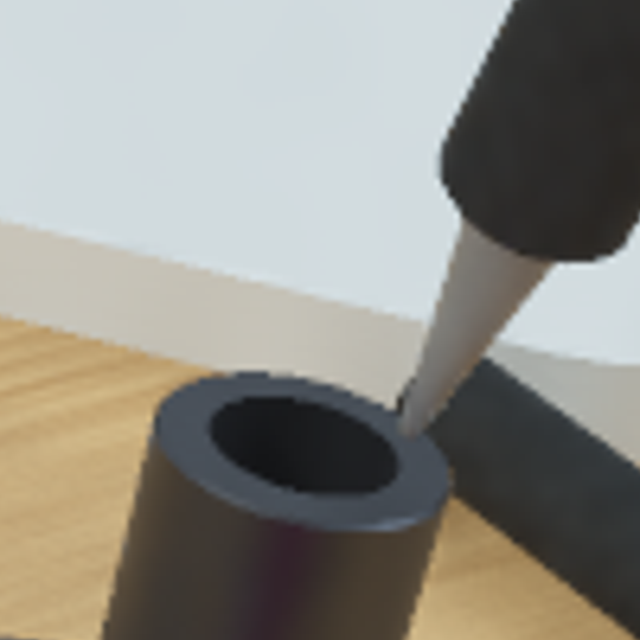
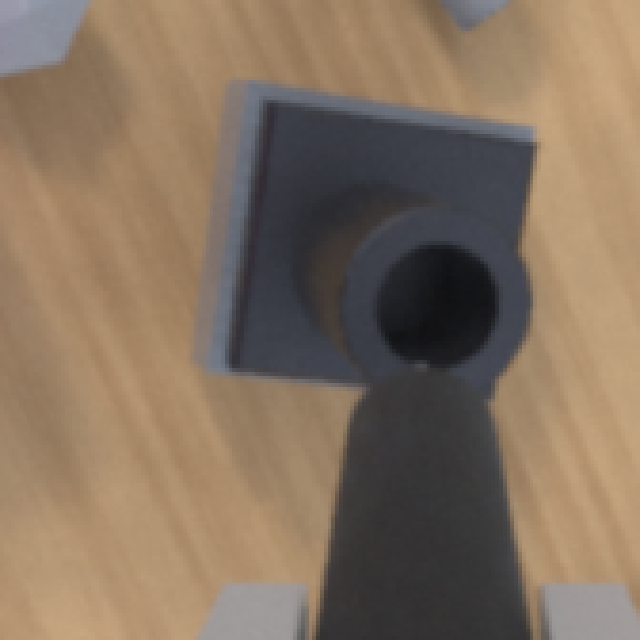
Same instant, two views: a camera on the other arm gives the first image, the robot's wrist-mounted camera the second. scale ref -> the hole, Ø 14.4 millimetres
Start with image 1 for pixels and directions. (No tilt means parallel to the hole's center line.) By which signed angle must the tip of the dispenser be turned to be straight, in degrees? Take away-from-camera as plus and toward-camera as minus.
-12°
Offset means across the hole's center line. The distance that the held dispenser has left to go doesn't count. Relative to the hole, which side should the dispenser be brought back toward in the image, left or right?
Left
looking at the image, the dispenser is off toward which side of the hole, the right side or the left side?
the right side
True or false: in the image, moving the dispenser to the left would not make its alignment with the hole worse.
True
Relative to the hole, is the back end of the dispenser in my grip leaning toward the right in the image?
Yes
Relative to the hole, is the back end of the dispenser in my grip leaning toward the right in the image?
Yes
